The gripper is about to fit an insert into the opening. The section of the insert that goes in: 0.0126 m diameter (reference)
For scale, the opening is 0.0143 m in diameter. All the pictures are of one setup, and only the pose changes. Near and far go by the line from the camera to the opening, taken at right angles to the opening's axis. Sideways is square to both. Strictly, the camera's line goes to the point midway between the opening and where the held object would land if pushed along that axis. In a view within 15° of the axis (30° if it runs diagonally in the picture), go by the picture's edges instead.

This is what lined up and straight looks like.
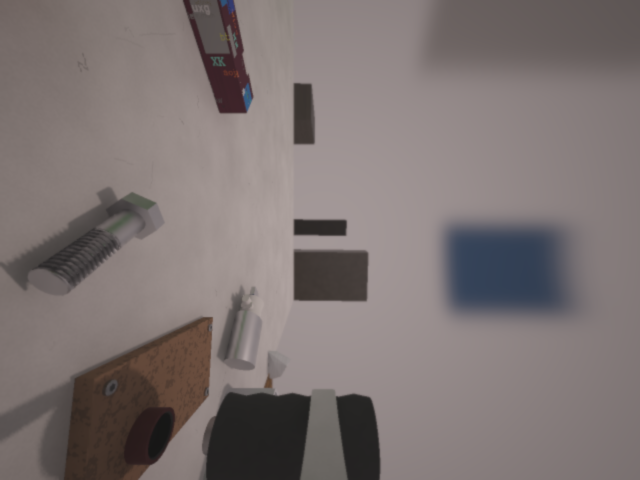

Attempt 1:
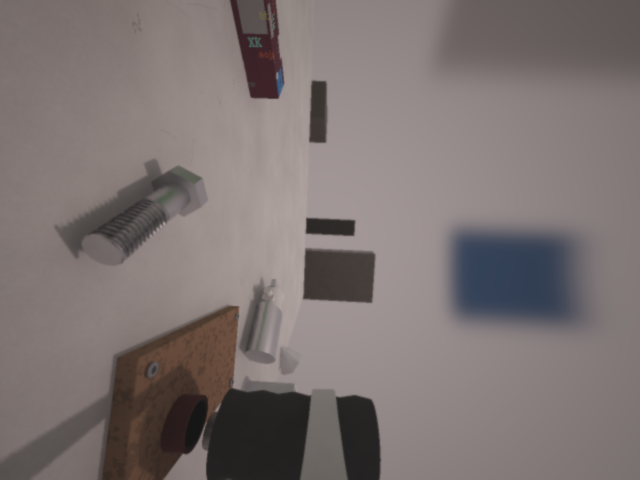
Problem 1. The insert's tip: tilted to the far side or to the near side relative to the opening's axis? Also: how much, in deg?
Near side, 2°
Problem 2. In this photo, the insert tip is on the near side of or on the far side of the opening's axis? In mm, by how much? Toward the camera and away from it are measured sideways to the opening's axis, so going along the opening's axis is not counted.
Far side, 8.0 mm
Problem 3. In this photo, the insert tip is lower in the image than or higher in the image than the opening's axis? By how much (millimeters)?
Lower, 2.0 mm
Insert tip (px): [209, 430]

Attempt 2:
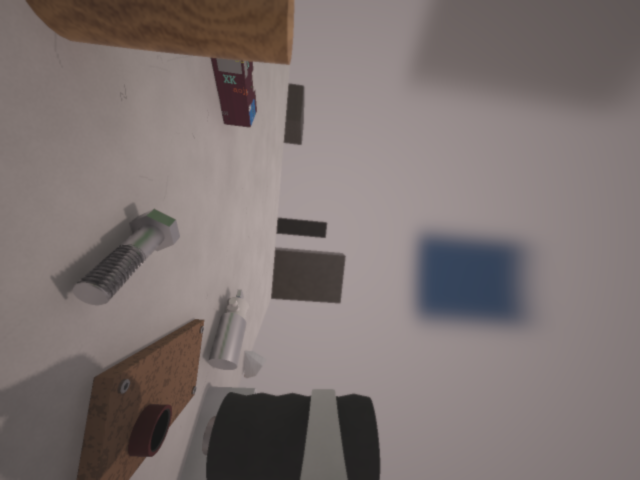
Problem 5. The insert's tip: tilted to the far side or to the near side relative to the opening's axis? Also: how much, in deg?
Far side, 7°
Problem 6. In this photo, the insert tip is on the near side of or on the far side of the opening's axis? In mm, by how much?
Near side, 13.8 mm
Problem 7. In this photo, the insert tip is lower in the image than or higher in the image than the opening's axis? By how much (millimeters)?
Lower, 1.6 mm
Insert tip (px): [209, 434]

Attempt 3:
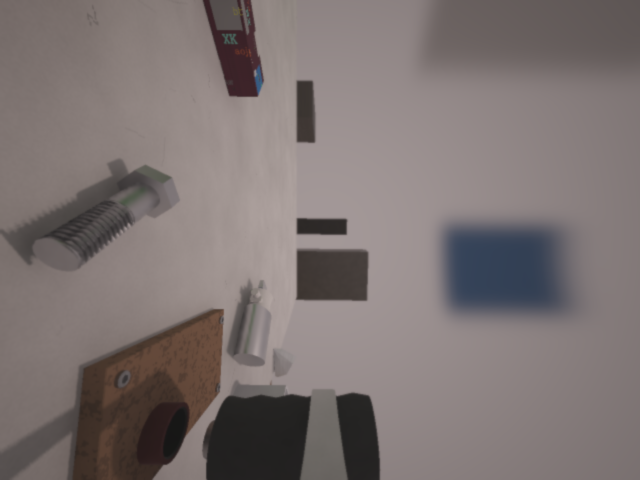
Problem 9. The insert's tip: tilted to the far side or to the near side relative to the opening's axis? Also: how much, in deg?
Far side, 2°
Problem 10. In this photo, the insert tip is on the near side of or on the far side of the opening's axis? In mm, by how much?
Far side, 13.0 mm
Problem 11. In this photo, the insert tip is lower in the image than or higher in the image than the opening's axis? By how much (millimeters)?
Lower, 2.1 mm
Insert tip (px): [209, 438]

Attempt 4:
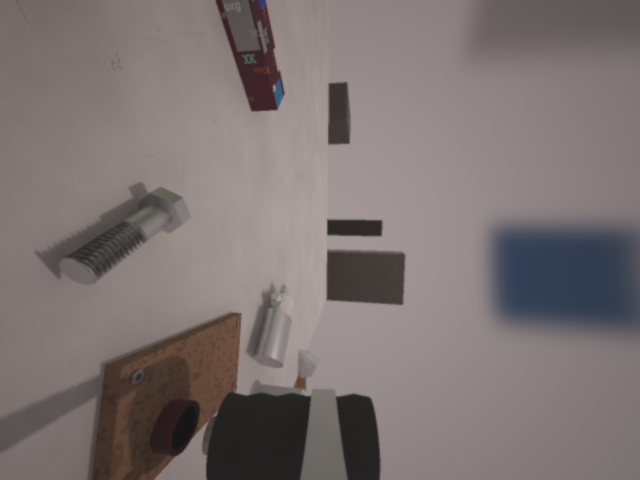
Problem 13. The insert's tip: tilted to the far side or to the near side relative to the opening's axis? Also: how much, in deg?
Near side, 6°
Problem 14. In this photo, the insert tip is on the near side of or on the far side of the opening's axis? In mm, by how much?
Far side, 2.0 mm
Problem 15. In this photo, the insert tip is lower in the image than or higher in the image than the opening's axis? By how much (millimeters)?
Lower, 1.4 mm
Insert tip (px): [209, 434]
